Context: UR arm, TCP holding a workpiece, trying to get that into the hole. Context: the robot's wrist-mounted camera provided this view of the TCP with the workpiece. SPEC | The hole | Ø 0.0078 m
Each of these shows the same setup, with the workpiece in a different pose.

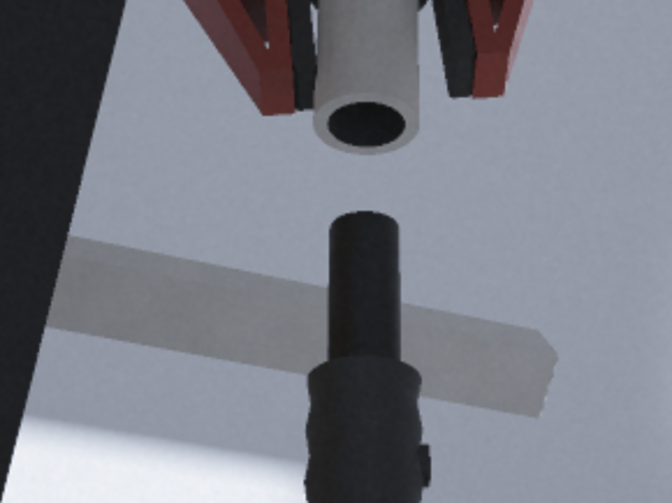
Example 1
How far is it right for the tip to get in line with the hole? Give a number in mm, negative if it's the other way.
0.0
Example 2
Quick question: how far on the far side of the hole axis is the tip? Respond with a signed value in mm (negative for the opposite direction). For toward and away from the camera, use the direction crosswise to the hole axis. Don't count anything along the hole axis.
3.6
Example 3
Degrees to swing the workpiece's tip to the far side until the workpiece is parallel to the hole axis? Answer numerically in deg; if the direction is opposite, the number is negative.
5
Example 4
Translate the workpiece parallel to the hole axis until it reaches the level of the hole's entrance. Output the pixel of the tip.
(365, 145)

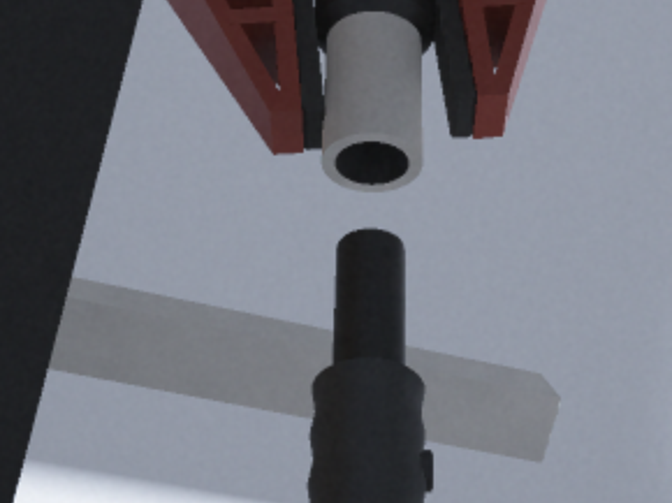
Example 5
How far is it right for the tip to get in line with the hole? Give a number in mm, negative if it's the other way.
0.0
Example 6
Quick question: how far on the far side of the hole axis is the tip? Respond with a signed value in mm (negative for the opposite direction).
0.0
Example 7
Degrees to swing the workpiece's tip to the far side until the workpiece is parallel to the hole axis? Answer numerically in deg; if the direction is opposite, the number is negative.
0
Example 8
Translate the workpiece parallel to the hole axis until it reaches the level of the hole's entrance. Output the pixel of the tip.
(372, 163)

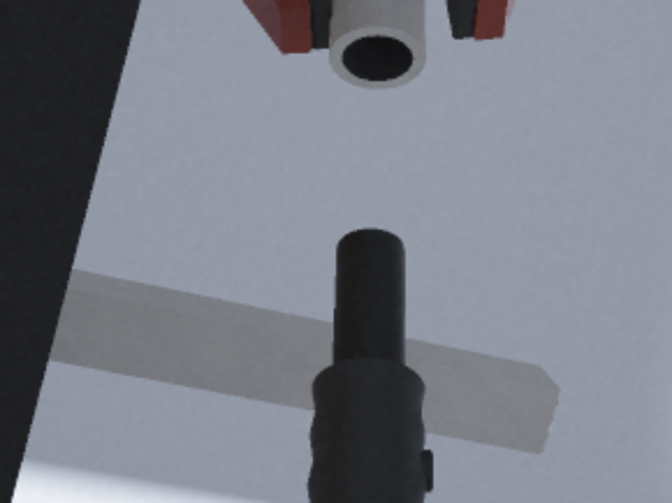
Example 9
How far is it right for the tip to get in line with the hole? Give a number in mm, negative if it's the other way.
0.4
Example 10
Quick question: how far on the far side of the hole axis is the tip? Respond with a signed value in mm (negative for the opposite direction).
2.3
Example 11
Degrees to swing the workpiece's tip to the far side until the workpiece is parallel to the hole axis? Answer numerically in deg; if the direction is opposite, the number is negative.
0
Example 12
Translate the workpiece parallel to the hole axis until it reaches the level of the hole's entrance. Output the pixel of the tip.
(373, 72)

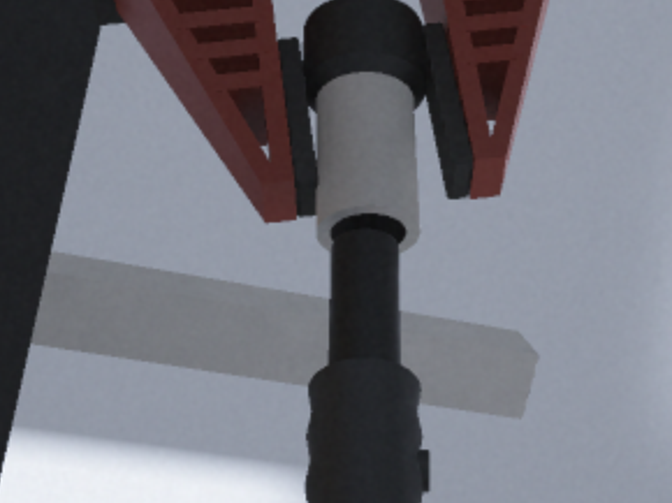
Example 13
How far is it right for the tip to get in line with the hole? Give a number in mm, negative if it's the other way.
0.3
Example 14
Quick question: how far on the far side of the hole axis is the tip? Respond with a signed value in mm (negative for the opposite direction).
-1.4
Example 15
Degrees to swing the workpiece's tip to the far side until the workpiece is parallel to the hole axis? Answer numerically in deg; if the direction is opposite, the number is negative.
-2
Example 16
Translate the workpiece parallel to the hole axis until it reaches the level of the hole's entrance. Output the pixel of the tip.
(364, 226)
